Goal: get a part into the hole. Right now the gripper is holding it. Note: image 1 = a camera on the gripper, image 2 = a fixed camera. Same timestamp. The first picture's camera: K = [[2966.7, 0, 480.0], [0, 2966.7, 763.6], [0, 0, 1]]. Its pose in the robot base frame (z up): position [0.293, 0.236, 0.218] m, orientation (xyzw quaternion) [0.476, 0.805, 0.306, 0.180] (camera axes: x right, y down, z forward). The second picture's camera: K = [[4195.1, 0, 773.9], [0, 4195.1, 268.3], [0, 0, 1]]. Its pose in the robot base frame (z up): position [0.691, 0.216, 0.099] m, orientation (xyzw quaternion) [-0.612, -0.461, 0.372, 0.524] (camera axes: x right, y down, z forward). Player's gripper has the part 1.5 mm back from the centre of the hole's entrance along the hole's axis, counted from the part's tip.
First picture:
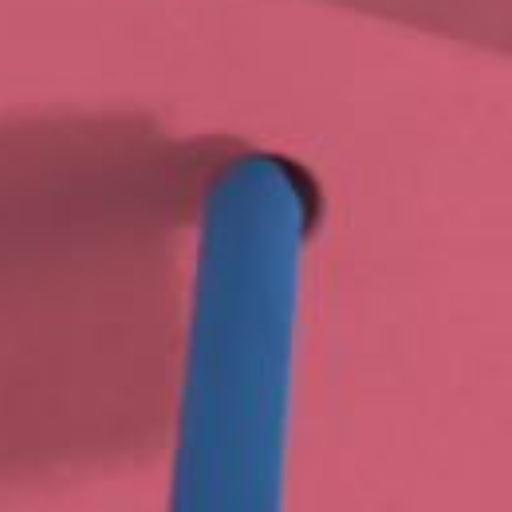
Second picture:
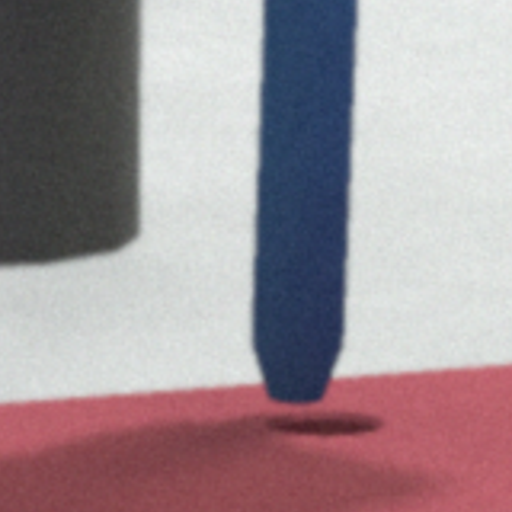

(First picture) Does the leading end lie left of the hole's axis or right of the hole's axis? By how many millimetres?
0.9 mm left
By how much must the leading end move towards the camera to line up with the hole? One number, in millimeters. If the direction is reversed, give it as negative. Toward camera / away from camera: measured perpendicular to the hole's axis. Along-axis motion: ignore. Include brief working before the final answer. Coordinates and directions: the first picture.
The first picture: leading end at [254, 180], hole at [265, 204]
The second picture: leading end at [295, 397], hole at [325, 423]
Let g be the gap along the axis, d the offset away from the first picture's camera, and s the offset to the right in the first picture
s ≈ -0.9 mm
In the first picture it looks -1.6 mm out along the axis: 0.52 g + 0.86 d = -1.6
In the second picture it looks 1.9 mm out along the axis: 0.98 g - 0.18 d + 0.11 s = 1.9
Solving: g = 1.5 mm, d = -2.8 mm
Answer: -2.8
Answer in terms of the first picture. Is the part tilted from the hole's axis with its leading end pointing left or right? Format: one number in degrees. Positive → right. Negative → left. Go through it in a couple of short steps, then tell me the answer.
Leading end at [254, 180]
30 mm back along its center line: [229, 446]
If it were straight, that would be at [227, 428]
The difference has a component of 3.7 px right
At about 16.06 px/mm, that's 3.7 / 16.06 = 0.2 mm
Its rear end leans asin(0.2 / 30) = 0° that way
Answer: 0
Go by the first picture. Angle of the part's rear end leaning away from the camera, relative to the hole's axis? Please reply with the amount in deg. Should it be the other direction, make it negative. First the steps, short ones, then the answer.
If it were straight, the part would be seen about 31° from end-on
It's seen about 33° from end-on
Its rear end leans 33 - 31 = 2° farther from the camera, so its leading end points closer to the camera
Answer: 2
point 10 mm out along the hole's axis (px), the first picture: [257, 280]
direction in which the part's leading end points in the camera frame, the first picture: [0.00, -0.70, 0.72]
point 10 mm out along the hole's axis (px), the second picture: [326, 288]
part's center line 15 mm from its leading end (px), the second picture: [303, 196]
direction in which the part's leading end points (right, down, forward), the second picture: [-0.06, 0.98, 0.20]
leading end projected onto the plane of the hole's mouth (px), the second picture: [295, 417]
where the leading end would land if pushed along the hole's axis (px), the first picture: [256, 169]
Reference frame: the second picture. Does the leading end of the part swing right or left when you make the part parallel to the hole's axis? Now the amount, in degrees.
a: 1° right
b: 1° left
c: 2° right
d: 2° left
c
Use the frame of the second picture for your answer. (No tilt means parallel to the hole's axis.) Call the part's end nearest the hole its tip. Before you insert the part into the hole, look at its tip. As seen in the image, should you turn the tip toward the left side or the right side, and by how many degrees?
The right side, 2 degrees
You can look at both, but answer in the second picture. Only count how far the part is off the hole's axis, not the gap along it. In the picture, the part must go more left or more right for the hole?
More right
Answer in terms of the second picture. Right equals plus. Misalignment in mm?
-2.2 mm
